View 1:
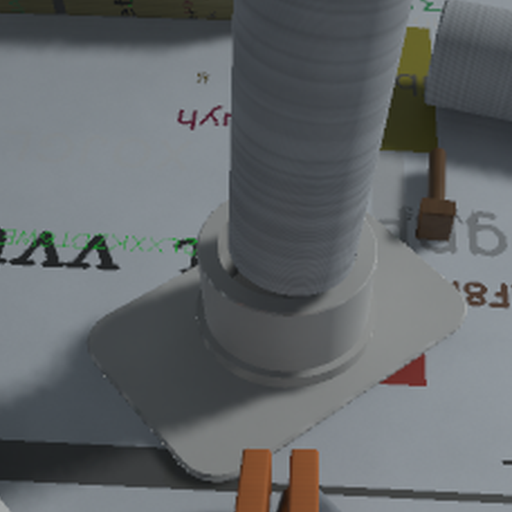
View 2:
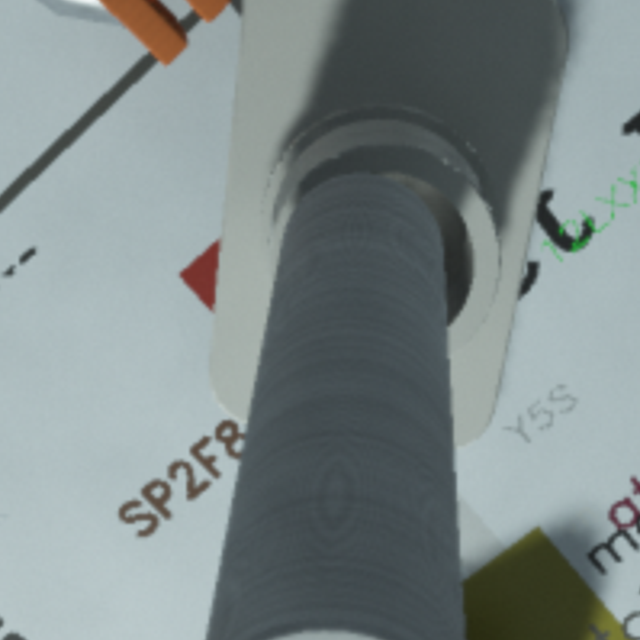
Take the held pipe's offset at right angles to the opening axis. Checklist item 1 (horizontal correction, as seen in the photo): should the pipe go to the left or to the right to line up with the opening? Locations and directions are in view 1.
Left
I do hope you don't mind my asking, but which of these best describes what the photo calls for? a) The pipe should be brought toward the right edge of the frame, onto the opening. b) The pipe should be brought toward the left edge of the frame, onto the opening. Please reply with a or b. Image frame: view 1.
b
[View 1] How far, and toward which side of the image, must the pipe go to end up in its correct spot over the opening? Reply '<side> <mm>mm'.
left 1mm
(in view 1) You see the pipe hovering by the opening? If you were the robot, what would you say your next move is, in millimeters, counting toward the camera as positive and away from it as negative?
-5 mm
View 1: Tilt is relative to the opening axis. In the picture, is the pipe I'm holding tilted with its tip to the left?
Yes
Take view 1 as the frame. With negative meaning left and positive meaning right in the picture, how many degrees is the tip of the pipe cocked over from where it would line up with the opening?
-5°
